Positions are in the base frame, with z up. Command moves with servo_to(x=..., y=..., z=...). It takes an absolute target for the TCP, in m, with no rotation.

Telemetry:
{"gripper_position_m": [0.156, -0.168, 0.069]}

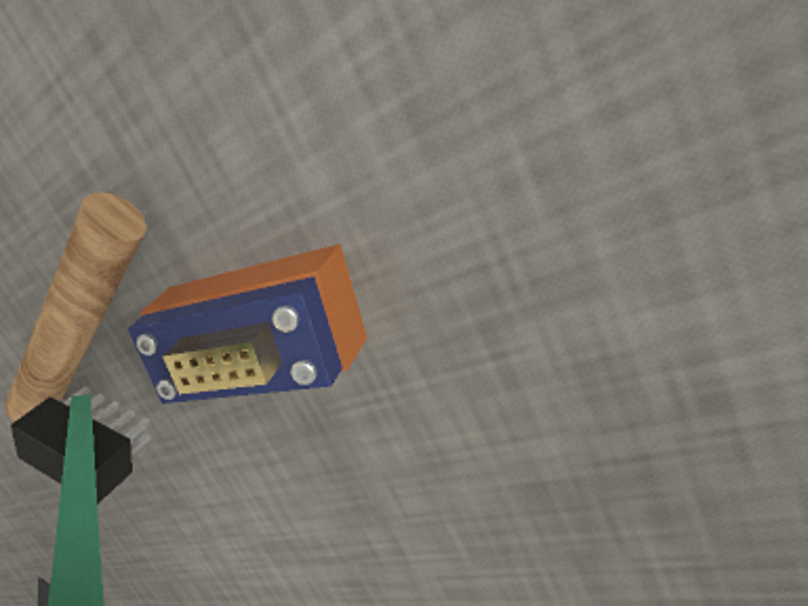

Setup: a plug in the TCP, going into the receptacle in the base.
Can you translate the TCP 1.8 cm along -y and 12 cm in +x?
servo_to(x=0.276, y=-0.186, z=0.069)
